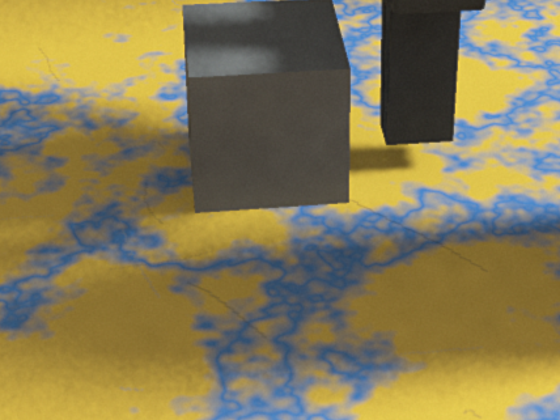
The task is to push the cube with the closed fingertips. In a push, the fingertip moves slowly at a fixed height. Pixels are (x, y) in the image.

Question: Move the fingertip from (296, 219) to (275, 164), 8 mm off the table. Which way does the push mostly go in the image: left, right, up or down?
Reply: up

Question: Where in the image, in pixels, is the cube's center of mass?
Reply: (265, 102)

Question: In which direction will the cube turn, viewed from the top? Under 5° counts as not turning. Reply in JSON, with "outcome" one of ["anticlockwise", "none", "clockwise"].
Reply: {"outcome": "none"}
